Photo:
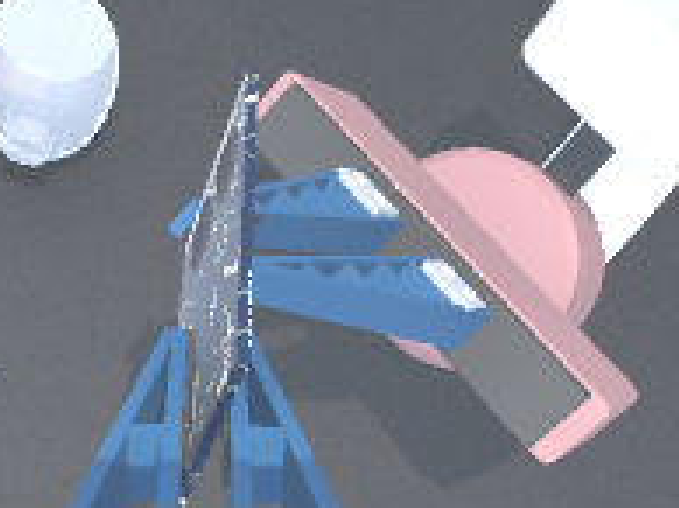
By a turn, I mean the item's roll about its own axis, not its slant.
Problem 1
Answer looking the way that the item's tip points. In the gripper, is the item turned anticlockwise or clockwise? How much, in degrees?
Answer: 15° clockwise
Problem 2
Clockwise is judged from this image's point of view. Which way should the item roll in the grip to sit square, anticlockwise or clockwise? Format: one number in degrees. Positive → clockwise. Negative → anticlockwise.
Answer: -15
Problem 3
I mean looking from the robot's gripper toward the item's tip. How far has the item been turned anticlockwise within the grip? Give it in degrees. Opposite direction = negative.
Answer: -15
